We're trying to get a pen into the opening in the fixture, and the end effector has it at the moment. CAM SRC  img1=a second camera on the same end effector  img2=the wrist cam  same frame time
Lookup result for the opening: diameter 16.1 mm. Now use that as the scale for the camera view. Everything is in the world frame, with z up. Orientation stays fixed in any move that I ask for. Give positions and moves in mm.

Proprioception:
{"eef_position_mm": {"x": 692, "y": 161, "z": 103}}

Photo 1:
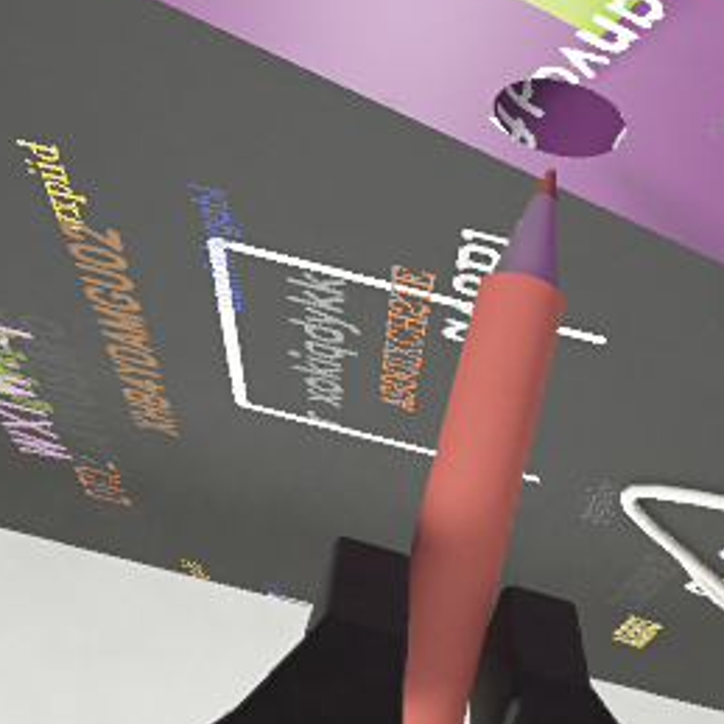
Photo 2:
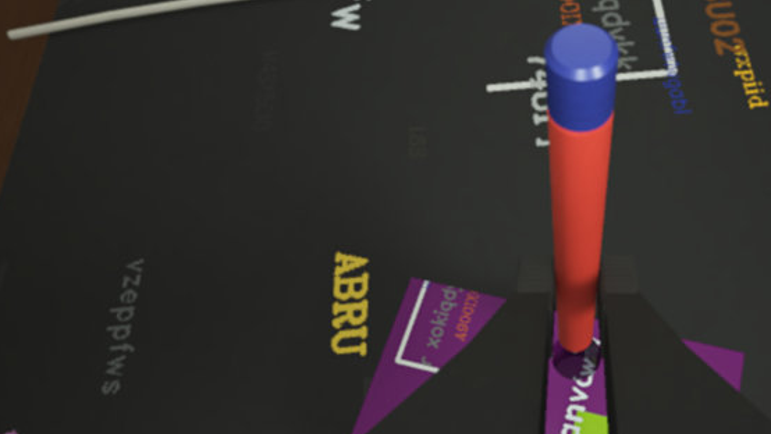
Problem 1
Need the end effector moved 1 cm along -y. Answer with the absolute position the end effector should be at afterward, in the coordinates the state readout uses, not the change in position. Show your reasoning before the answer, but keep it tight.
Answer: Now at {"x": 692, "y": 161, "z": 103}
Move by {"x": 0, "y": -10, "z": 0}
x: 692 + 0 = 692
y: 161 - 10 = 151
z: 103 + 0 = 103
Final answer: {"x": 692, "y": 151, "z": 103}
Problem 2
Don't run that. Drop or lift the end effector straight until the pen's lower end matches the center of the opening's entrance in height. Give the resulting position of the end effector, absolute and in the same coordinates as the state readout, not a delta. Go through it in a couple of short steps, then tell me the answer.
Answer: Now at {"x": 692, "y": 161, "z": 103}
Move by {"x": 0, "y": 0, "z": -7}
x: 692 + 0 = 692
y: 161 + 0 = 161
z: 103 - 7 = 96
Final answer: {"x": 692, "y": 161, "z": 96}
